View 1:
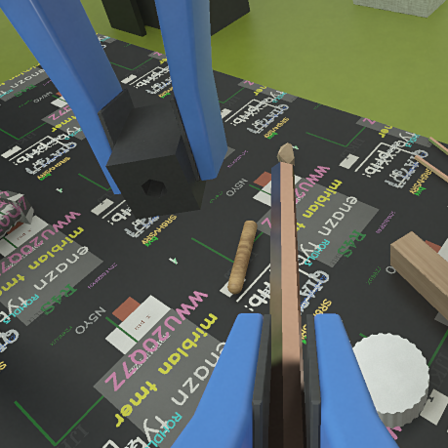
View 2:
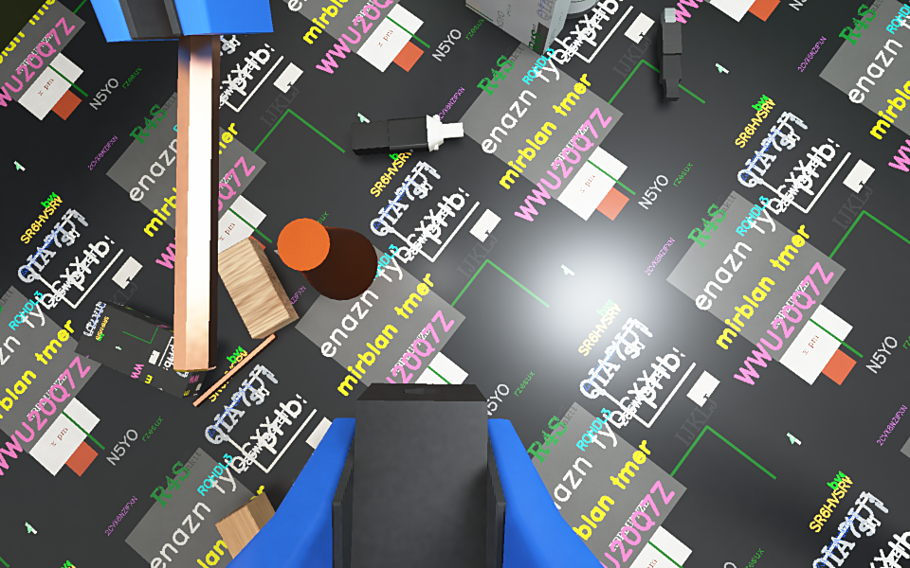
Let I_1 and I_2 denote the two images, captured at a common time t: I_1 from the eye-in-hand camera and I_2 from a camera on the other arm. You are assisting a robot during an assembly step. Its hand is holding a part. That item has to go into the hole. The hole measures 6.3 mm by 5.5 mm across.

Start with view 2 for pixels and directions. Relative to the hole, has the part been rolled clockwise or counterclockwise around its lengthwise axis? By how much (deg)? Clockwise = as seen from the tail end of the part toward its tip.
0.9° clockwise

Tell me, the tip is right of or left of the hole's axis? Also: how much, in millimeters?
31.4 mm left

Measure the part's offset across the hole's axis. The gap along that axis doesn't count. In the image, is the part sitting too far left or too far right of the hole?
Left

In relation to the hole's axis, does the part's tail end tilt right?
No

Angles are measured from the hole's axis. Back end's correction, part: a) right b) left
a

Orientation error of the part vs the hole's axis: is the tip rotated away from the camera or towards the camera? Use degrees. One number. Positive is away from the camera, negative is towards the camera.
0.4
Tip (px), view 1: (282, 170)
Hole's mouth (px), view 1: (154, 188)
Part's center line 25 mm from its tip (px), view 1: (284, 254)
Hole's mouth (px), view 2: (423, 391)
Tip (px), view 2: (195, 370)
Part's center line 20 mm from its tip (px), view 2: (197, 228)
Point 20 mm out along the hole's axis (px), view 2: (426, 255)
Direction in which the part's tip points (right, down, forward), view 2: [0.02, 1.00, -0.06]
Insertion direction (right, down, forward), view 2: [-0.02, 1.00, -0.08]
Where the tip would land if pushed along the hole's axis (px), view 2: (194, 390)
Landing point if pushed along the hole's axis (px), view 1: (283, 162)

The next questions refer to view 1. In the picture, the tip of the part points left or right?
left

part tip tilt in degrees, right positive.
-1.6
